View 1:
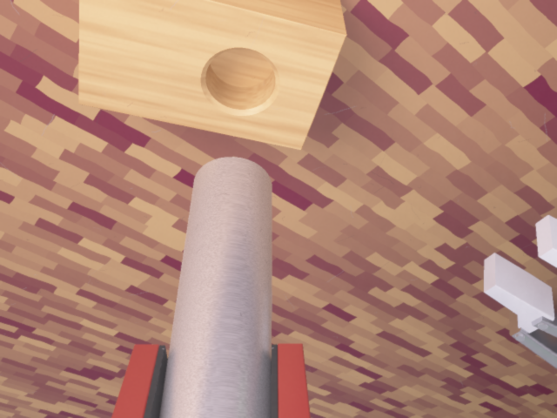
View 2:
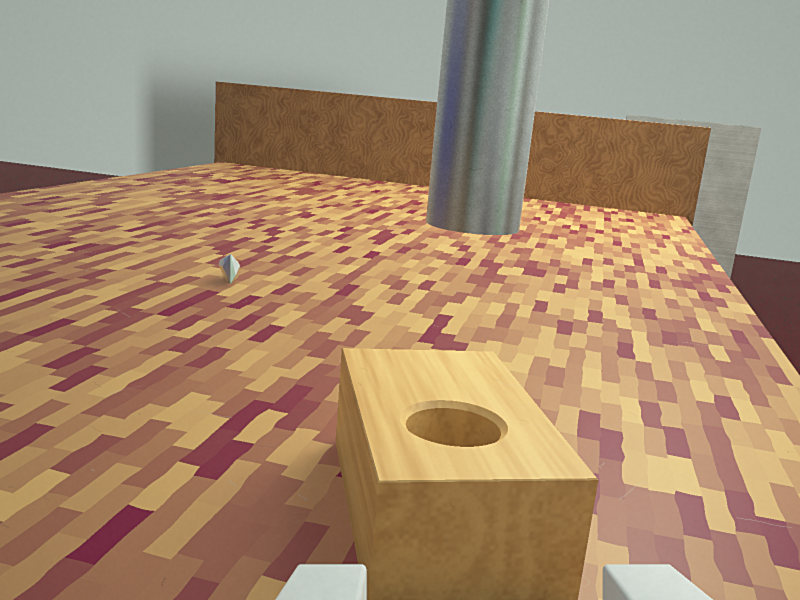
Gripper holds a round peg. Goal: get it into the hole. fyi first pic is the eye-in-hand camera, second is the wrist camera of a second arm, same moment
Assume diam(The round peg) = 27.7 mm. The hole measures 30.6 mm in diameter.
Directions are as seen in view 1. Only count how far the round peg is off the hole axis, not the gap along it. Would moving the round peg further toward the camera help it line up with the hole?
Yes
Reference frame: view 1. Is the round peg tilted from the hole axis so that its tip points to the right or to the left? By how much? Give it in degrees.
0 deg
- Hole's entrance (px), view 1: (240, 83)
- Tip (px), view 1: (233, 186)
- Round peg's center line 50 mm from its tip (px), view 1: (224, 305)
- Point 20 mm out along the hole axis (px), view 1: (238, 110)
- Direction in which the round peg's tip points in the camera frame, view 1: [-0.01, -0.72, 0.69]
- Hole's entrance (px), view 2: (453, 421)
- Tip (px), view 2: (472, 225)
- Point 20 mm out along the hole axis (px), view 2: (460, 363)
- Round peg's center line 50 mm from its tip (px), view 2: (492, 48)
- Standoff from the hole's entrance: 63.5 mm
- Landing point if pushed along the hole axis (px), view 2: (450, 422)
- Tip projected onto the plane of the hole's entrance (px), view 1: (240, 85)
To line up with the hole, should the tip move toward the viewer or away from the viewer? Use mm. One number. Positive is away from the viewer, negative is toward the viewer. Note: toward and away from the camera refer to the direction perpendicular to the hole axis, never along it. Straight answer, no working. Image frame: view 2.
0.5
